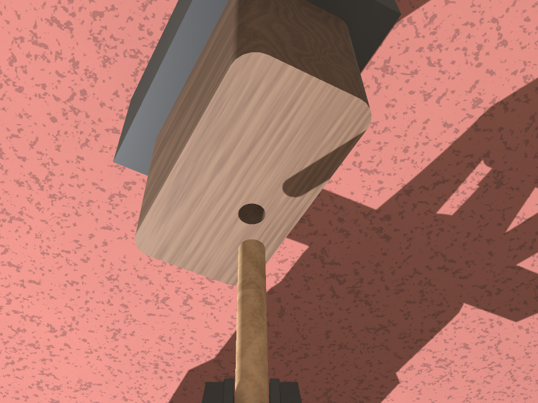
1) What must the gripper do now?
It's lined up and straight, so guide it straight in.
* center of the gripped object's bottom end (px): [251, 249]
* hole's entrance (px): [251, 214]
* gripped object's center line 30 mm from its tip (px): [251, 378]
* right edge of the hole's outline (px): [265, 214]
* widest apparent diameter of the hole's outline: 27 px
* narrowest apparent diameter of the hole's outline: 21 px
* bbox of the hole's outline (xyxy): [238, 203, 265, 224]
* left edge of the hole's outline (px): [238, 214]
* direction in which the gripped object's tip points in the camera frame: [0.00, -0.60, 0.80]
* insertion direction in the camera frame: [0.00, -0.60, 0.80]
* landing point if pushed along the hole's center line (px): [251, 213]
